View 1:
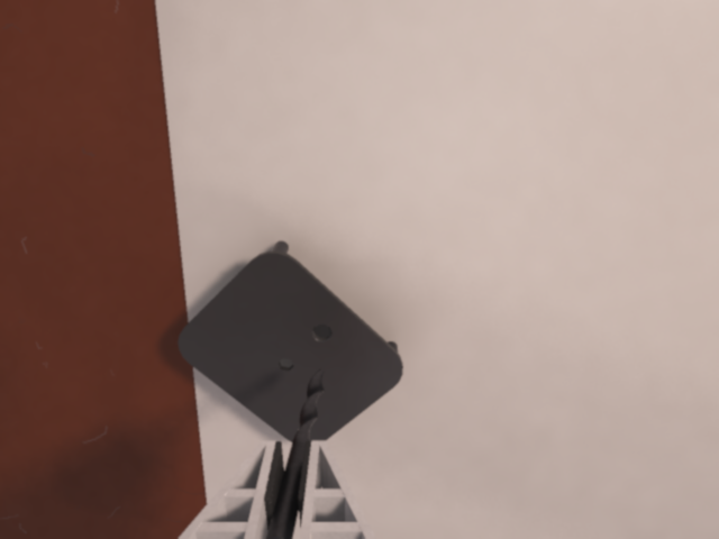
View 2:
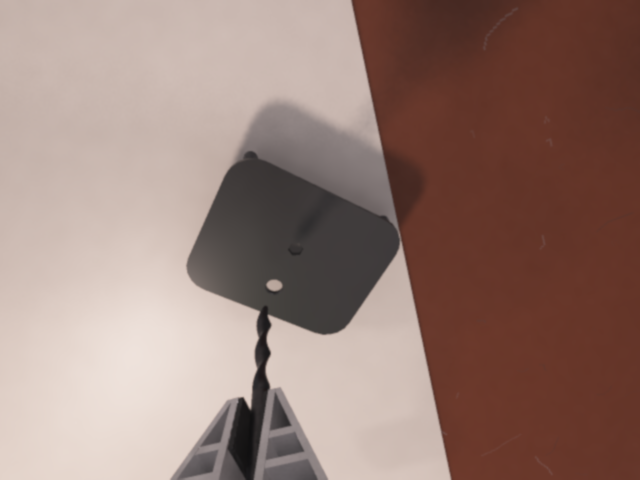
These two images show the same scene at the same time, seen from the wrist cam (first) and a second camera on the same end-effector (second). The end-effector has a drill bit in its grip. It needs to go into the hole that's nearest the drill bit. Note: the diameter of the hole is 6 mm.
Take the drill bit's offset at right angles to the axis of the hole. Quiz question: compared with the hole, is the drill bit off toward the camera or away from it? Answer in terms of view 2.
Toward it
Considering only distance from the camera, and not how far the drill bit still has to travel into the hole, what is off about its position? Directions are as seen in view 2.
It is too close to the camera
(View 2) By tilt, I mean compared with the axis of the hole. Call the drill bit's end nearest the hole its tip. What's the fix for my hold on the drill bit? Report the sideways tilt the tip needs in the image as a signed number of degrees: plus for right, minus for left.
3°
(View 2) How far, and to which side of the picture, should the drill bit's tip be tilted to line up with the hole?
3° to the right
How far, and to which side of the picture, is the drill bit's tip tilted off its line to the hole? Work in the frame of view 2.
3° to the left
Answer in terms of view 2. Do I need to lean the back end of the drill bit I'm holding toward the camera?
Yes.
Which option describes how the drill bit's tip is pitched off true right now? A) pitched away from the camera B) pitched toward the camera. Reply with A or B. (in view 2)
B
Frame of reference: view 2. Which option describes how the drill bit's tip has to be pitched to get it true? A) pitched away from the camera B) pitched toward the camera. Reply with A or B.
A
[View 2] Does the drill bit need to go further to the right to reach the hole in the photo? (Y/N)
Y
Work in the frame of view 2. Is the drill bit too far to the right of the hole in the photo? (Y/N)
N
